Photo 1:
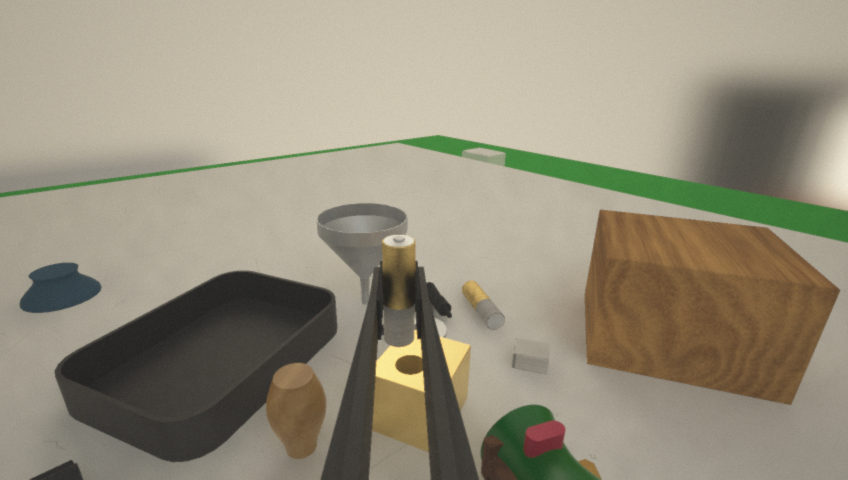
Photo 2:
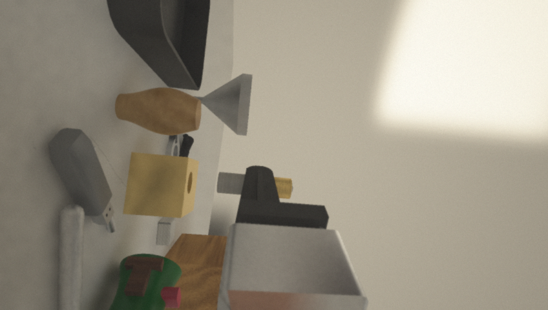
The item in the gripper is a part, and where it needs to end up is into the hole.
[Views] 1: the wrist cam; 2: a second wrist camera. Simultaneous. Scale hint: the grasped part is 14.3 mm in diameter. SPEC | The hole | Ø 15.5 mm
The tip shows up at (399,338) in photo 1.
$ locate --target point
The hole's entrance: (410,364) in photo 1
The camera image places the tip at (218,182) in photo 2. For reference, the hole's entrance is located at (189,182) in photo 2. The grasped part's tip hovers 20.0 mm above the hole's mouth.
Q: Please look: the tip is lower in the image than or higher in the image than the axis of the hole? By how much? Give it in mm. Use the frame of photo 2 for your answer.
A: higher, 2 mm
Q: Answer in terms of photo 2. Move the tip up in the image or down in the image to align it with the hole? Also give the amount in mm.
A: down, 2 mm
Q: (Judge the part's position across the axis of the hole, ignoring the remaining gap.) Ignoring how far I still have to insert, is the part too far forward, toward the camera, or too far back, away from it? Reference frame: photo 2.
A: It's too far forward.
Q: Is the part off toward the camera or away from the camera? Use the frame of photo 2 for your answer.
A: toward the camera
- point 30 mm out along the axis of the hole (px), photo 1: (410,312)
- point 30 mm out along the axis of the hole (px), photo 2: (233,186)
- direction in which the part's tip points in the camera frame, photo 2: [-0.99, -0.10, -0.10]
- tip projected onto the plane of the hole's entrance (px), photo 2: (188,179)
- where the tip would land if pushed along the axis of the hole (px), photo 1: (399,372)
